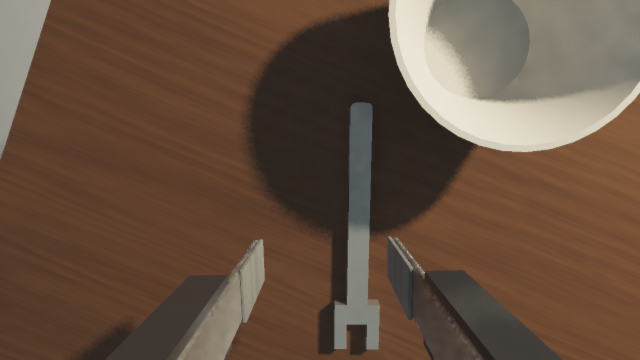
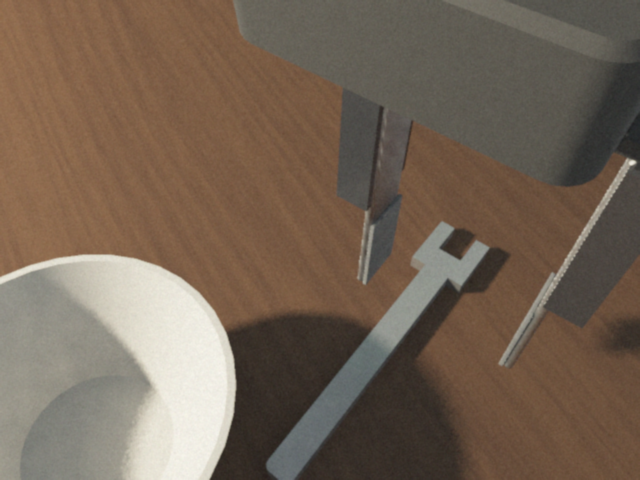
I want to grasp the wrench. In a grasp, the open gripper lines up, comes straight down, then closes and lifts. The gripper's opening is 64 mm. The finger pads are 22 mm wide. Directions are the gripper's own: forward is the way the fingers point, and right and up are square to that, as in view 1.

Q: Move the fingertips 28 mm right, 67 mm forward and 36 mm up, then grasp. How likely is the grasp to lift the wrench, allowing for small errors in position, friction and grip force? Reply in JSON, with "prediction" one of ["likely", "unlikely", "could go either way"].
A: {"prediction": "could go either way"}

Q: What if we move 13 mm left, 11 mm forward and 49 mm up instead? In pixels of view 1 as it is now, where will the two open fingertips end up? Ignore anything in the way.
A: (238, 165) and (358, 162)

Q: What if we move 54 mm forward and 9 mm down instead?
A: (278, 244) and (371, 242)

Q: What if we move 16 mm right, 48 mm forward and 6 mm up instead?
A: (300, 224) and (396, 222)

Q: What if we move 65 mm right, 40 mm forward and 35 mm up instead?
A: (376, 181) and (479, 178)
